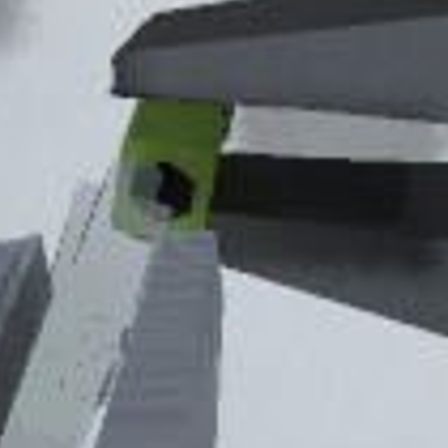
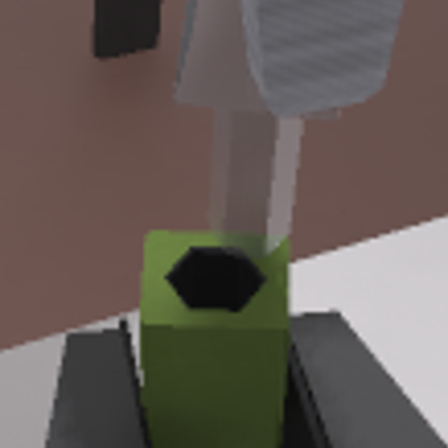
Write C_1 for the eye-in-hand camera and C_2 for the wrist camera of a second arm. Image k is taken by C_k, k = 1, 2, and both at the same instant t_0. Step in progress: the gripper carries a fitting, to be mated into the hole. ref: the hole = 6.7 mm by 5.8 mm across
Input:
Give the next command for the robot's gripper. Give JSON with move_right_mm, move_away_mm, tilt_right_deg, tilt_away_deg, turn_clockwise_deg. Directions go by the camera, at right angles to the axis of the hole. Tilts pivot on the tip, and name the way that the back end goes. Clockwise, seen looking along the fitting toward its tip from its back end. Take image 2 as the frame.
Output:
{"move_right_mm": -2.1, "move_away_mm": -2.8, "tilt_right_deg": -2, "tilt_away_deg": 0, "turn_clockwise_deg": -7}
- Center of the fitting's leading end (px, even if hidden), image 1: (135, 175)
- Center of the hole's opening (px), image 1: (162, 192)
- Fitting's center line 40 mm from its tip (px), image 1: (53, 403)
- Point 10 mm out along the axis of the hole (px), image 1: (149, 240)
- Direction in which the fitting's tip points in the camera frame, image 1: [0.00, -0.41, 0.91]
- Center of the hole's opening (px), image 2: (215, 278)
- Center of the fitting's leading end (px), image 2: (247, 236)
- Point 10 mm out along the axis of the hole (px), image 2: (218, 175)
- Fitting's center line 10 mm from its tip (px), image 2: (257, 130)
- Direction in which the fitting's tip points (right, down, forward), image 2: [0.10, 0.71, 0.70]
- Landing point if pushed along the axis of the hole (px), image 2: (246, 251)
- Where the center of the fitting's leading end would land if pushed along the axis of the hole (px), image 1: (138, 168)
